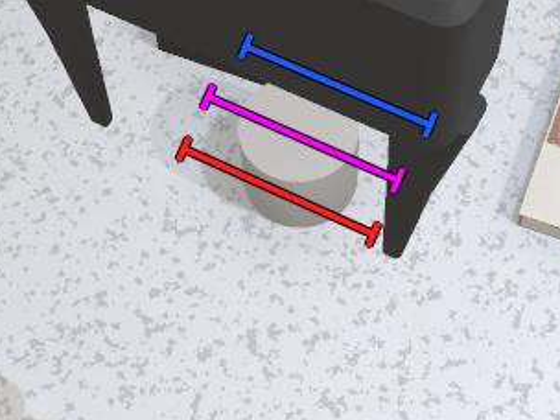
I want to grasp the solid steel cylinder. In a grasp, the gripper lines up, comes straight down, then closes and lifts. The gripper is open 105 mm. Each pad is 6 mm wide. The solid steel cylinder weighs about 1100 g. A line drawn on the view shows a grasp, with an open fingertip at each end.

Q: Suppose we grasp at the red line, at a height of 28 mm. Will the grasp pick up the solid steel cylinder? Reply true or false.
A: false
